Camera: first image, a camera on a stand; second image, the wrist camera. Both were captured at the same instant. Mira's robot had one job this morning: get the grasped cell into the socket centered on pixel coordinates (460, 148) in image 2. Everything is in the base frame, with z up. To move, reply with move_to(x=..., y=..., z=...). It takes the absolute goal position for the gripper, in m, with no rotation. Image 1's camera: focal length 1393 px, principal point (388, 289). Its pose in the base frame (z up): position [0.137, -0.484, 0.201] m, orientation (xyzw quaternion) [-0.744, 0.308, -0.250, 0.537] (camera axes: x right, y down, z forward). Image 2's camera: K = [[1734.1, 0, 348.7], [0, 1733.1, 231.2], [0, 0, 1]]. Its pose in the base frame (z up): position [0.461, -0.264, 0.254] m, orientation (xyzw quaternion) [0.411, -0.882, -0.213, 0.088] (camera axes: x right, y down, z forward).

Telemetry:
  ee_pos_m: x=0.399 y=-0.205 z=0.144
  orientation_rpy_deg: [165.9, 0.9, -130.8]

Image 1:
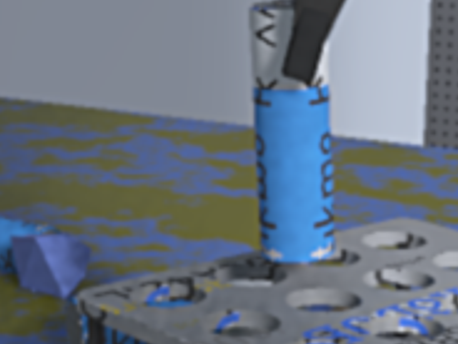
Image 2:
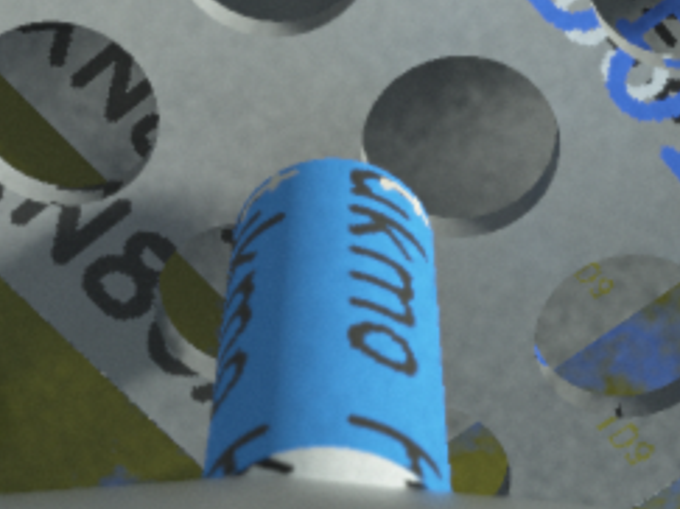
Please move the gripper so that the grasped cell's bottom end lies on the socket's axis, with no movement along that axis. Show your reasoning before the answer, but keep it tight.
Now at x=0.399 y=-0.205 z=0.144
Move by x=-0.004 y=-0.015 z=0.000
x: 0.399 - 0.004 = 0.395
y: -0.205 - 0.015 = -0.220
z: 0.144 + 0.000 = 0.144
Answer: move_to(x=0.395, y=-0.220, z=0.144)
